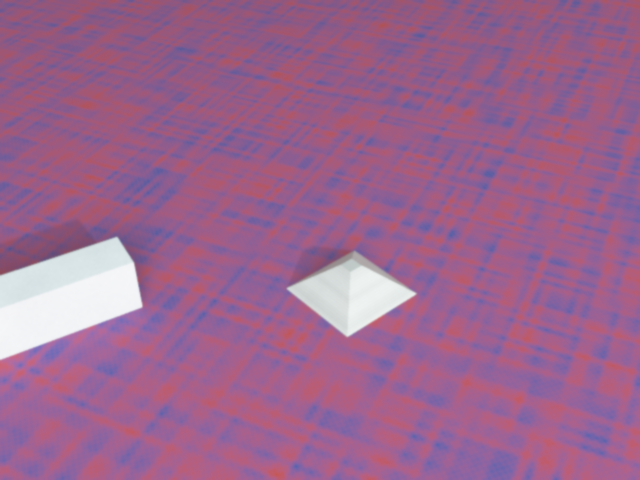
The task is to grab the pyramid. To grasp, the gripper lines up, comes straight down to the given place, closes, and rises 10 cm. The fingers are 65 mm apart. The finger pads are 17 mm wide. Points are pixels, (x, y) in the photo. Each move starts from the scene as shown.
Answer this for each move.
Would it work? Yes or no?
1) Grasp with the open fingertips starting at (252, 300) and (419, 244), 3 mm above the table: No
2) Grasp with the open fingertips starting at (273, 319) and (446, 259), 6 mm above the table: No
